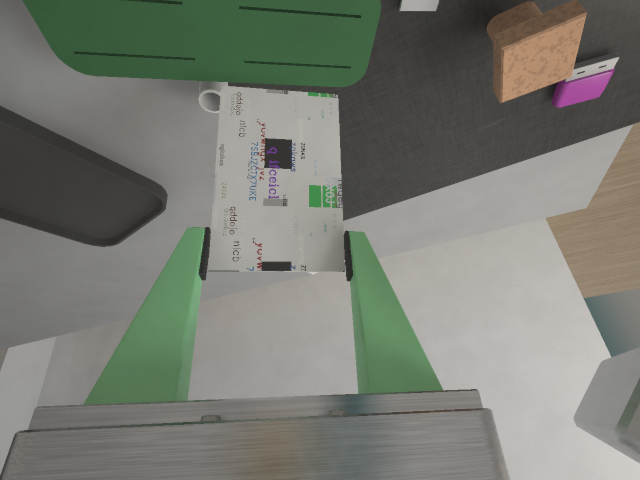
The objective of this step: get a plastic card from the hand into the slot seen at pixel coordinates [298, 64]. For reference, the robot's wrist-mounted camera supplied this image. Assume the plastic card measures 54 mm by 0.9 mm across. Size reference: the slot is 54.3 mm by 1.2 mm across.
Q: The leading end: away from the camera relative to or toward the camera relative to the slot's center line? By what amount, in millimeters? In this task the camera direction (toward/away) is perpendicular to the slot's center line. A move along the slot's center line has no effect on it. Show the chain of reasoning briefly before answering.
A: Leading end at [280, 90], slot at [298, 64]
Gap along the axis ≈ 23.1 mm
Pushed straight in, it lands at [279, 60]
Its miss has a component of 5.2 px toward the camera
Scale that way ≈ 1.9 px/mm
Offset = 5.2 / 1.9 = 2.7 mm
=> 2.7 mm toward

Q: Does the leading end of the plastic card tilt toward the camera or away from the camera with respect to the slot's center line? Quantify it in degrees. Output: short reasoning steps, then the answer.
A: If it were straight, the plastic card would be seen about 37° from end-on
It's seen about 50° from end-on
Its tail end leans 50 - 37 = 13° away from the camera, so its leading end points toward the camera
=> 13° toward

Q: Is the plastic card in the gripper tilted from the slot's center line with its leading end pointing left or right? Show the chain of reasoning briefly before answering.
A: Leading end at [280, 90]
50 mm back along its center line: [279, 188]
If it were straight, that would be at [284, 173]
The difference has a component of 6.9 px left
At about 2.44 px/mm, that's 6.9 / 2.44 = 2.8 mm
Its tail end leans asin(2.8 / 50) = 3° that way, so its leading end points right
=> Right
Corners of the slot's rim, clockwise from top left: [246, 60], [349, 66], [348, 68], [246, 63]
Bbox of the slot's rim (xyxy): [246, 60, 349, 68]
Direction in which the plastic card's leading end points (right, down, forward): [-0.02, -0.96, 0.27]
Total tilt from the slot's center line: 13°
